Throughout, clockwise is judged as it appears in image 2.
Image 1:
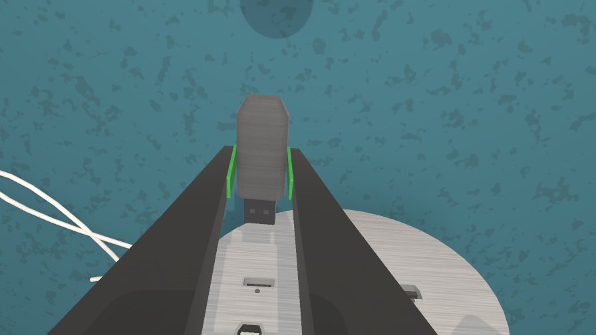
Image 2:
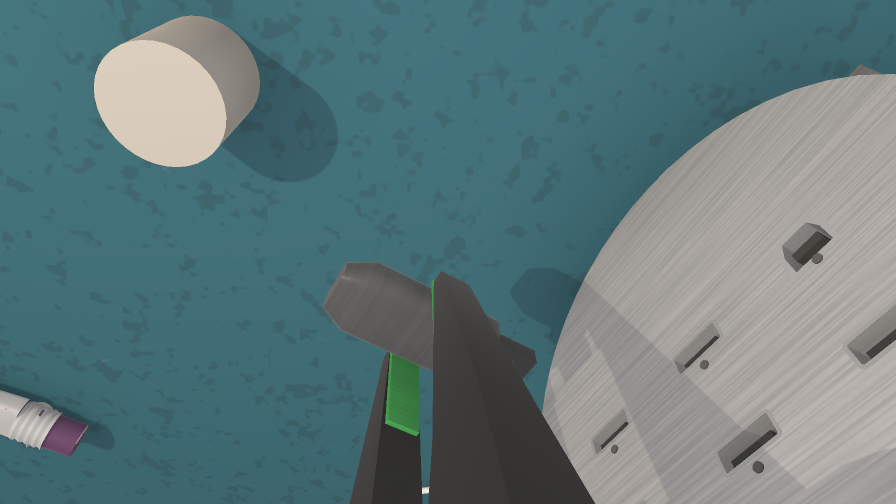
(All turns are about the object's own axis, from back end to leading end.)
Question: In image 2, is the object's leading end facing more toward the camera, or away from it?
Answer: Away
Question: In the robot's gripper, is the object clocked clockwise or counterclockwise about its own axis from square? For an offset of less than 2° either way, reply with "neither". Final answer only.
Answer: Clockwise
